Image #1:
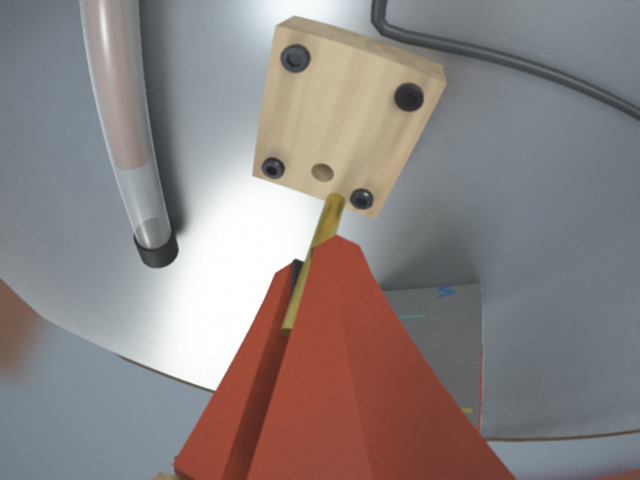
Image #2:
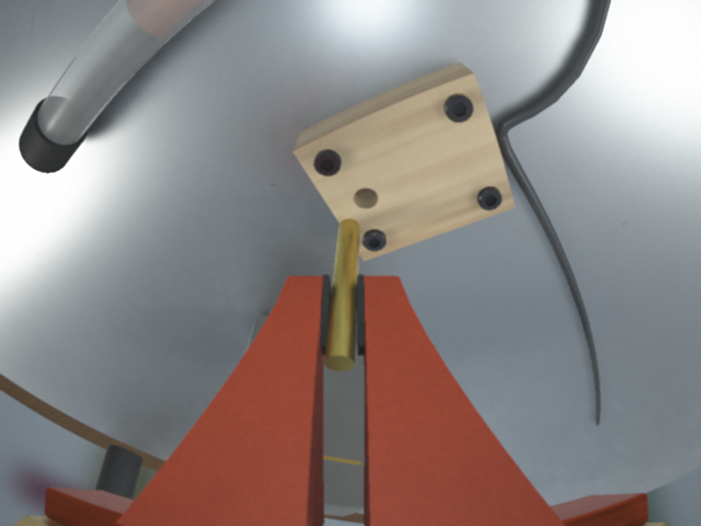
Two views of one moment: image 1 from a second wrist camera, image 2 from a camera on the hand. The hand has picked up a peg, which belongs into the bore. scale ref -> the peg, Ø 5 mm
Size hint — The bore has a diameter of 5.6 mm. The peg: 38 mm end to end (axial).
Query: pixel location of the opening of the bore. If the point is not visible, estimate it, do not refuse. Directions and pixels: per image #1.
(322, 172)

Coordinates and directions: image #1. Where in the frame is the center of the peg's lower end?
(335, 200)

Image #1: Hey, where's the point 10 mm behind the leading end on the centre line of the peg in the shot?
(327, 228)

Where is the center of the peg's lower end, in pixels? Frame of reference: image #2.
(349, 227)

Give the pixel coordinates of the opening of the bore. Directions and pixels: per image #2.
(365, 198)

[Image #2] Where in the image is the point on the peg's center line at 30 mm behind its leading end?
(341, 327)

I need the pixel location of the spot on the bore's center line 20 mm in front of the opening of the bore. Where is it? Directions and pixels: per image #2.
(364, 256)

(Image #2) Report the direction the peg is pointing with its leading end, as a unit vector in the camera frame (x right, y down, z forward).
[0.04, -0.68, 0.73]

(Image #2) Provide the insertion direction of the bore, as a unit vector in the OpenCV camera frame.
[0.04, -0.68, 0.73]

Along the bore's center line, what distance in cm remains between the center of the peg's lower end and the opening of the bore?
0.02 cm

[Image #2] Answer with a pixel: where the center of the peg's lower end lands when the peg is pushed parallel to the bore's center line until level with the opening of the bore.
(349, 226)

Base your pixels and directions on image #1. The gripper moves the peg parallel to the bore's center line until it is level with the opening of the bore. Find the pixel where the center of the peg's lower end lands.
(336, 200)

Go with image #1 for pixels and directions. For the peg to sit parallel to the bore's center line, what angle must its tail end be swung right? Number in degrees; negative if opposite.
0.0

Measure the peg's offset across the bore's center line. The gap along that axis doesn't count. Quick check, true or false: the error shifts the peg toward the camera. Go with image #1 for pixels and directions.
False

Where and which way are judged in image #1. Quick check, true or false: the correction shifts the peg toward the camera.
True

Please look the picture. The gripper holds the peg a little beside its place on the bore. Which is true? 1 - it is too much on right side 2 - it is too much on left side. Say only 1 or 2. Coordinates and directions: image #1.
1

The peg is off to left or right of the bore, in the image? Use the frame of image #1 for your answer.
Right

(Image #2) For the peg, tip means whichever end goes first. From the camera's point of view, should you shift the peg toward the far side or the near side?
The near side

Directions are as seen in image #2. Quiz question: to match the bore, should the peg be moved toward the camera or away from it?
Toward it
